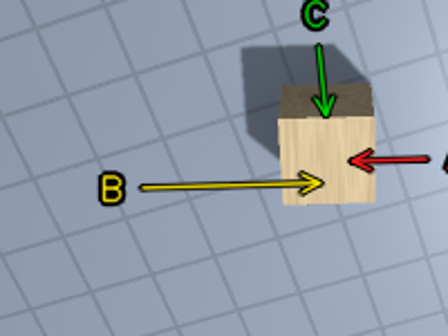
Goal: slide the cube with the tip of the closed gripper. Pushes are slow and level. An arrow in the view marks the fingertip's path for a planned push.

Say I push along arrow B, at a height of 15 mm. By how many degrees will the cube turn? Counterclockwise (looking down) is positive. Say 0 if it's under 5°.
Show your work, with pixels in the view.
The push goes from [142, 187] to [319, 182].
In the view, it goes mostly right.
The center of mass is at [327, 142].
The push's line passes below the center of mass.
Pushing right, below the center of mass, turns it counterclockwise.
Answer: 28
